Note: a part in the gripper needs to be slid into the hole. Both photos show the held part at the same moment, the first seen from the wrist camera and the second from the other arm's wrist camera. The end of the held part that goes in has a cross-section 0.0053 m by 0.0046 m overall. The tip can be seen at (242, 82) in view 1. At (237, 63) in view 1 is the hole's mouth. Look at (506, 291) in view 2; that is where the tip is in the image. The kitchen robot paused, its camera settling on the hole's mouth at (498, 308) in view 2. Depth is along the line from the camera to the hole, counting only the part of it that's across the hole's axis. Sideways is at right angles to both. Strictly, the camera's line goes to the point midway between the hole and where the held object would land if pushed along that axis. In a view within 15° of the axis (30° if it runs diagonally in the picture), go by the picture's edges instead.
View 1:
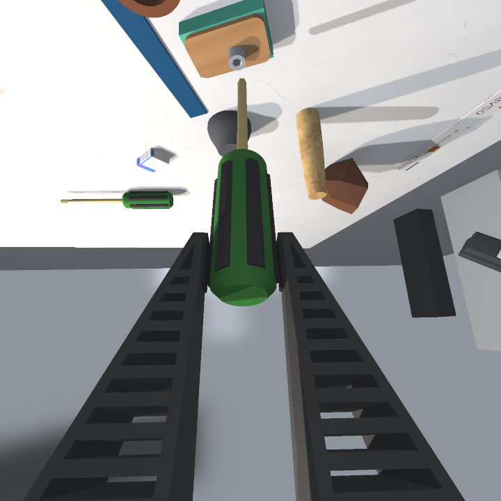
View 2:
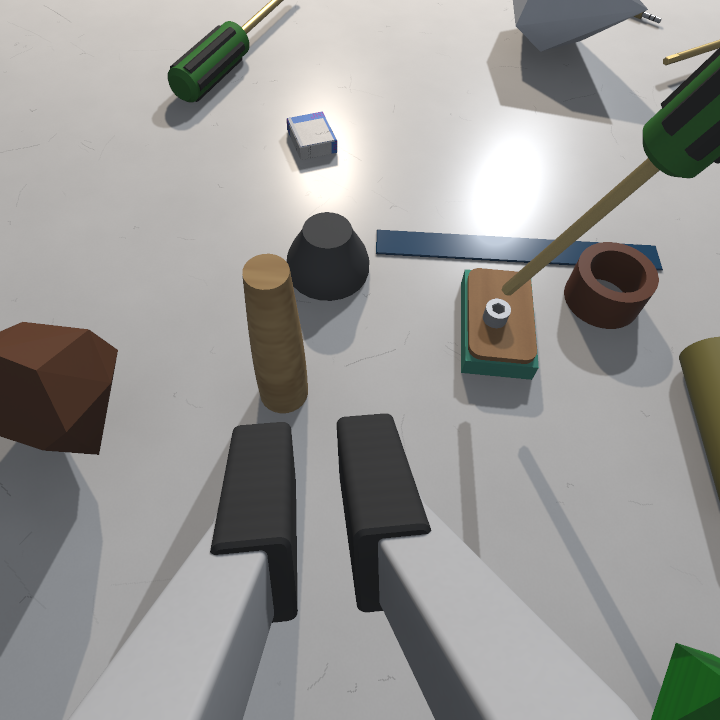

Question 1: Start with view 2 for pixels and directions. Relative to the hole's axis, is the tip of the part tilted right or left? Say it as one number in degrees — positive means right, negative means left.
-21
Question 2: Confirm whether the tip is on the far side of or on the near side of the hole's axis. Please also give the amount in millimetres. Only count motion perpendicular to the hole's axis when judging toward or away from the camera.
near side, 2.3 mm
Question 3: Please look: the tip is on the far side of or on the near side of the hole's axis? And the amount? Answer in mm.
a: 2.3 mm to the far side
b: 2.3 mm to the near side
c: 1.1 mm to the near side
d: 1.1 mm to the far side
b
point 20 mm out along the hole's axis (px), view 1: (238, 89)
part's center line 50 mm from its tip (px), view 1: (242, 127)
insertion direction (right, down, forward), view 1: [-0.06, -0.97, 0.24]
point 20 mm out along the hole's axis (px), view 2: (509, 279)
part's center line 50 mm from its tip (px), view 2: (591, 218)
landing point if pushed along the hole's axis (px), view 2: (497, 312)
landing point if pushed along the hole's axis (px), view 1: (240, 62)
